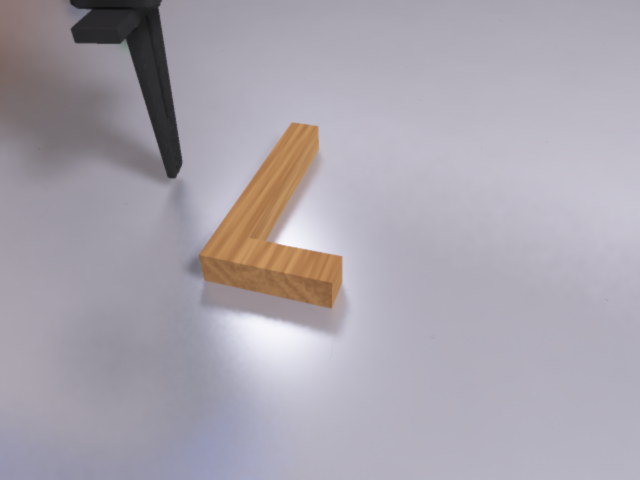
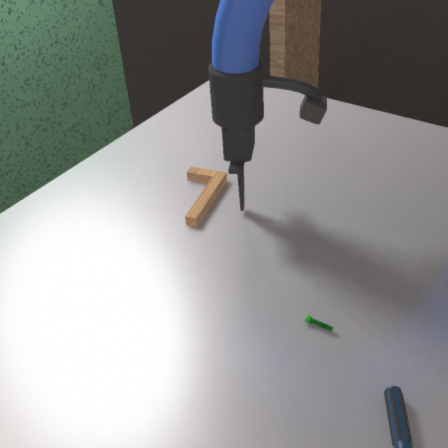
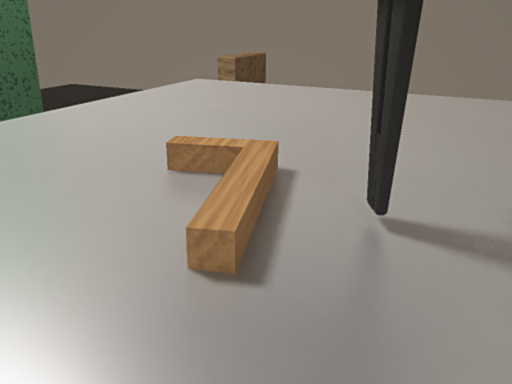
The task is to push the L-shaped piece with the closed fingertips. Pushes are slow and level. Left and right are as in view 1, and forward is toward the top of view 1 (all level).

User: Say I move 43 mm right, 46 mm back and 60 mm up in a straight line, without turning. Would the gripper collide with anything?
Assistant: No
